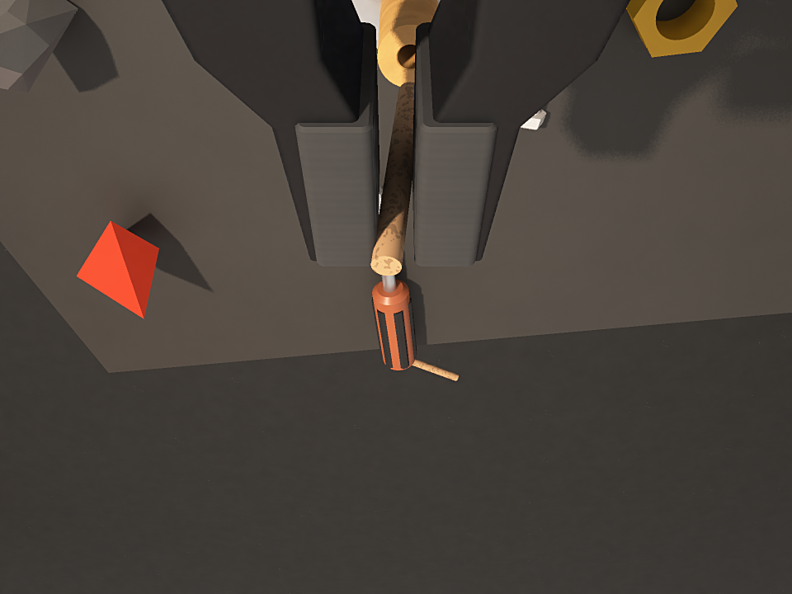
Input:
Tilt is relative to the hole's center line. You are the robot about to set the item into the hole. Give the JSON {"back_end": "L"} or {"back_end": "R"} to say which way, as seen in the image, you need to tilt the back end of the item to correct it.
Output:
{"back_end": "R"}

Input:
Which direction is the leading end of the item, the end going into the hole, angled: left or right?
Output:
right

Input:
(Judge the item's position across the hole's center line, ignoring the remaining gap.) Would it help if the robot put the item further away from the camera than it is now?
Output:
No

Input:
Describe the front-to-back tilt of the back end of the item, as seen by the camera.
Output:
Leaning away from the camera

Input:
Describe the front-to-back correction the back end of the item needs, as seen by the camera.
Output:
Leaning toward the camera

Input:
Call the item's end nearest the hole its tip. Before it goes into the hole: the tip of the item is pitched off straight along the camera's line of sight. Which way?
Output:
Toward the lens
